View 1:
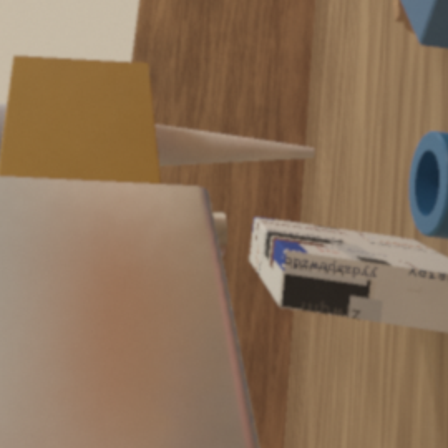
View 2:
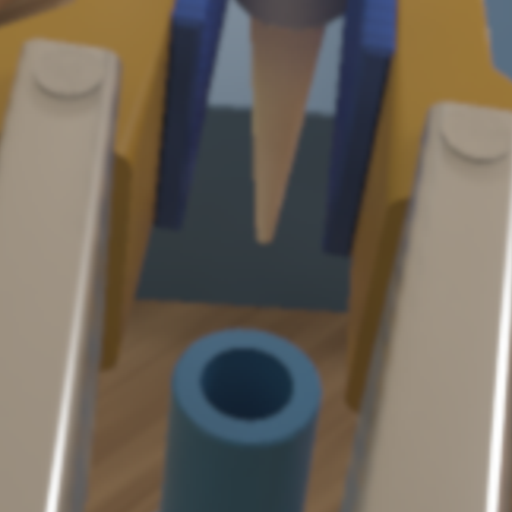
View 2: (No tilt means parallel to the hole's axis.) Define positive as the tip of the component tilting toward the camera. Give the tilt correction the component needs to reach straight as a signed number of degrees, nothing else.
6
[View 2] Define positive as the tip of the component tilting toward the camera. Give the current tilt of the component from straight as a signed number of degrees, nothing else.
-6
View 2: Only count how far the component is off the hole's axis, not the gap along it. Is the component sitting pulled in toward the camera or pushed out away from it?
Pushed out away from the camera, 3.4 mm.
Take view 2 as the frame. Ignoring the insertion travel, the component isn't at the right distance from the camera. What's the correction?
Bring it closer to the camera.
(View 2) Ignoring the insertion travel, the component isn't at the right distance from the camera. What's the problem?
It's too far from the camera.
